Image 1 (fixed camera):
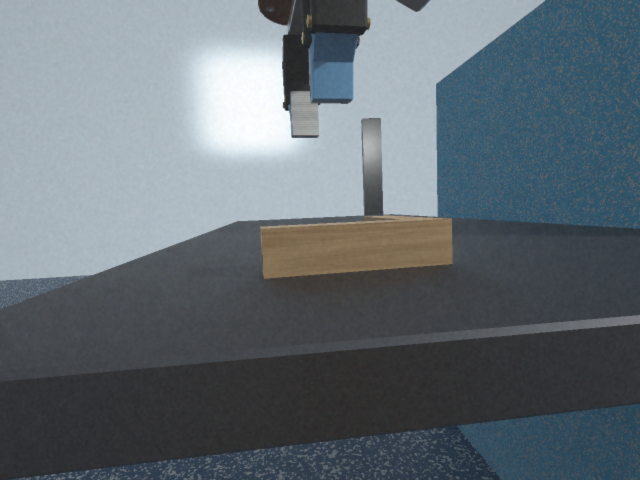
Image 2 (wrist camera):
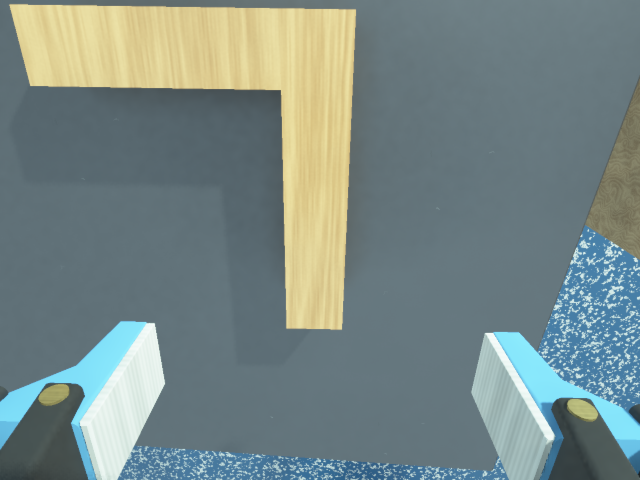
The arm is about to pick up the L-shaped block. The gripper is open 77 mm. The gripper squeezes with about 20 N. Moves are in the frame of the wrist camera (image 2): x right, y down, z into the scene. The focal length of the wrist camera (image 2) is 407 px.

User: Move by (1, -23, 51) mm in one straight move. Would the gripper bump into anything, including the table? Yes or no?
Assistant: No

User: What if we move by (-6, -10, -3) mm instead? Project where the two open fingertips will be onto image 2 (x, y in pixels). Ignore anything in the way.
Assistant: (131, 313) and (459, 323)
